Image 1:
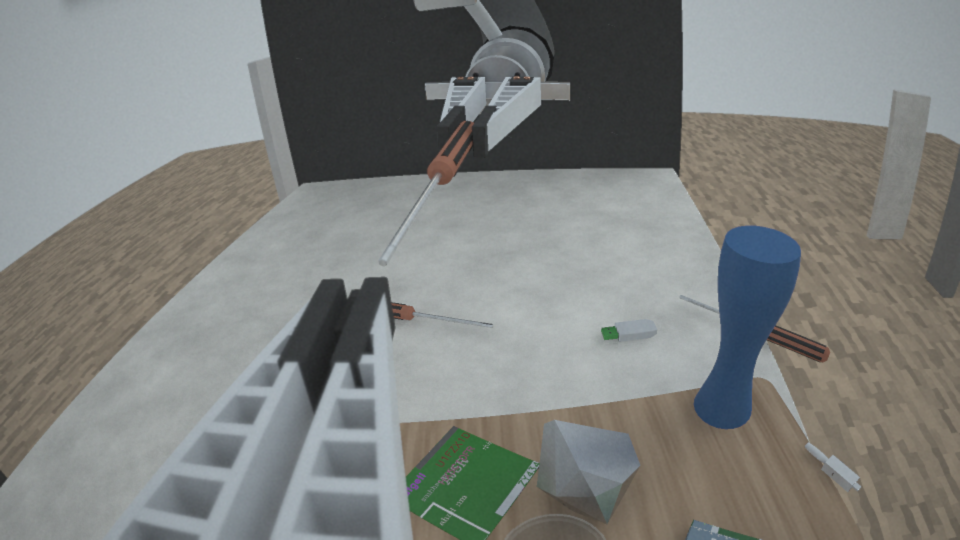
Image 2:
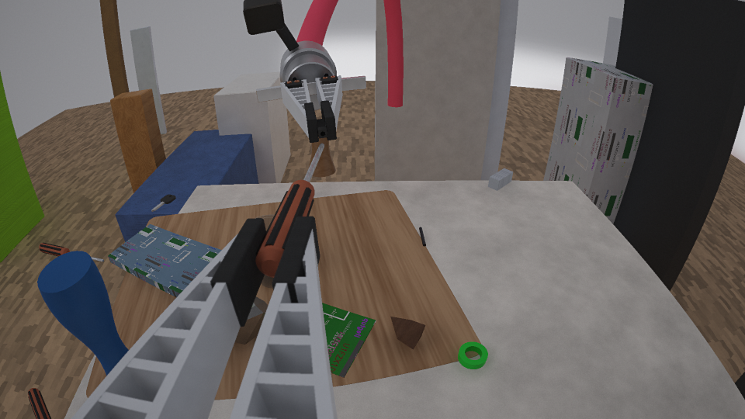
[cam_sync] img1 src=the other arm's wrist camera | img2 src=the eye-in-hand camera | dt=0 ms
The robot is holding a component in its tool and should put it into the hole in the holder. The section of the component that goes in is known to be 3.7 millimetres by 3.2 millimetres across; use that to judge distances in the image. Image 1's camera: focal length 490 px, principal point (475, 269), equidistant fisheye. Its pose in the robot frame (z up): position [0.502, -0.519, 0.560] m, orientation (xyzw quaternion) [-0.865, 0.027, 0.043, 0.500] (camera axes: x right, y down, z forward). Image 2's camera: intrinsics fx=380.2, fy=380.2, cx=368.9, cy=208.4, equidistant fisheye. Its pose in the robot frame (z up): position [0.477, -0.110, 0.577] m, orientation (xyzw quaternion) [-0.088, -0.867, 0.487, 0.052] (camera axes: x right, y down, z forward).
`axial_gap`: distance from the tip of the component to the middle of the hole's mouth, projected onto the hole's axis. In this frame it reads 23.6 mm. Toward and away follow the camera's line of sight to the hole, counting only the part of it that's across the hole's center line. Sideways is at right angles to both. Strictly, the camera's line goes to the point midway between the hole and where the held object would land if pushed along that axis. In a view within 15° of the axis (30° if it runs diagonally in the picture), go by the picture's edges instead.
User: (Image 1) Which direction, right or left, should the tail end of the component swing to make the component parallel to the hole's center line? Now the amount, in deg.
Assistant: 7° left
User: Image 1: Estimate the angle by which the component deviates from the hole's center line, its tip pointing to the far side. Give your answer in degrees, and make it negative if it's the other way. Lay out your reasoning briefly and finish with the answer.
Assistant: Tip at (382, 263)
50 mm back along its center line: (422, 200)
If it were straight, that would be at (401, 215)
The difference has a component of 22.5 px to the near side
At about 2.04 px/mm, that's 22.5 / 2.04 = 11.0 mm
Its tail end leans asin(11.0 / 50) = 13° that way, so its tip points to the far side
So: 13
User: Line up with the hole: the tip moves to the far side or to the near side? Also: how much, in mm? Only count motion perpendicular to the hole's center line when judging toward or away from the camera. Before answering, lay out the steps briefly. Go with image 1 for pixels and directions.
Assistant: Image 1: tip at (382, 263), hole at (362, 298)
Image 2: tip at (322, 145), hole at (322, 133)
Let g be the gap along the axis, d the offset away from image 1's camera, and s the offset to the right in image 1
s ≈ 1.9 mm
In image 1 it looks 14.8 mm out along the axis: 0.55 g - 0.84 d + 0.01 s = 14.8
In image 2 it looks 7.9 mm out along the axis: 0.39 g + 0.87 d + 0.31 s = 7.9
Solving: g = 23.6 mm, d = -2.2 mm
So: 2.2 mm to the far side
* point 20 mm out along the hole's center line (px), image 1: (373, 270)
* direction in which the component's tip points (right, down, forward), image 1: [-0.21, 0.57, -0.79]
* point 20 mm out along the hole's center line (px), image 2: (325, 144)
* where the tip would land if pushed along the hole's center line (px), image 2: (319, 132)
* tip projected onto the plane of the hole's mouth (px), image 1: (370, 295)
